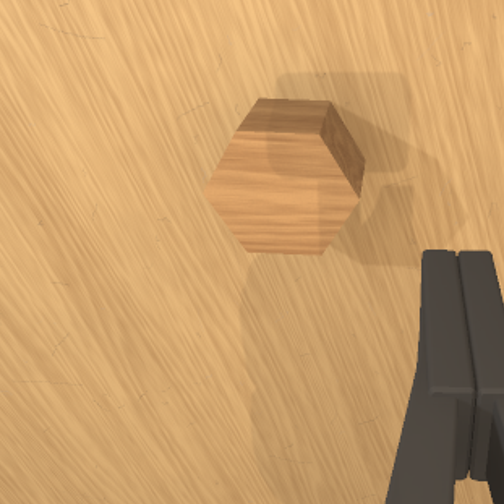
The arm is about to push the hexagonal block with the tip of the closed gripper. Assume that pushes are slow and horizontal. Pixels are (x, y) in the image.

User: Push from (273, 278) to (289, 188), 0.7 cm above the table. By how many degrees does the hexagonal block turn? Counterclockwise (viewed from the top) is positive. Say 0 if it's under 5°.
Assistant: 0
